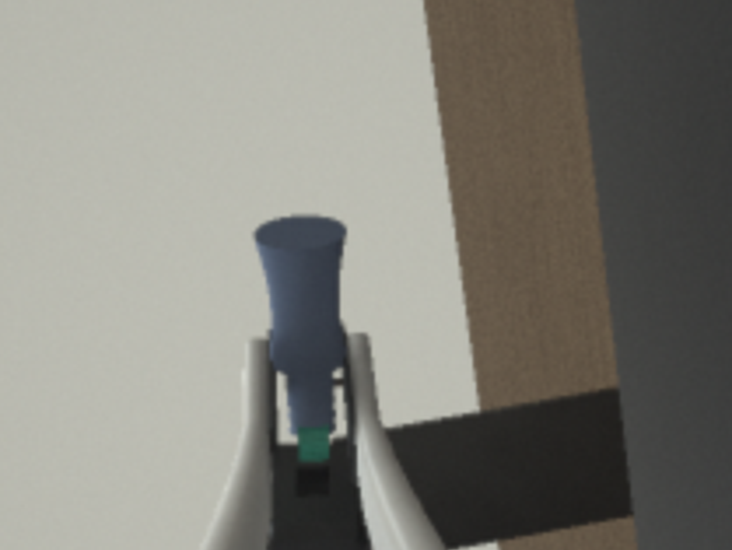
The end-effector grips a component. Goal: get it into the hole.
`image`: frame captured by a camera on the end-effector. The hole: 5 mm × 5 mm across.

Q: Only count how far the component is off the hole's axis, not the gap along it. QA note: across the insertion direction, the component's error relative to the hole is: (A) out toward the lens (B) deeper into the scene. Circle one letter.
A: B

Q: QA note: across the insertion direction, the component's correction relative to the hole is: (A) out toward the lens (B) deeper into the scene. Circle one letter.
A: A
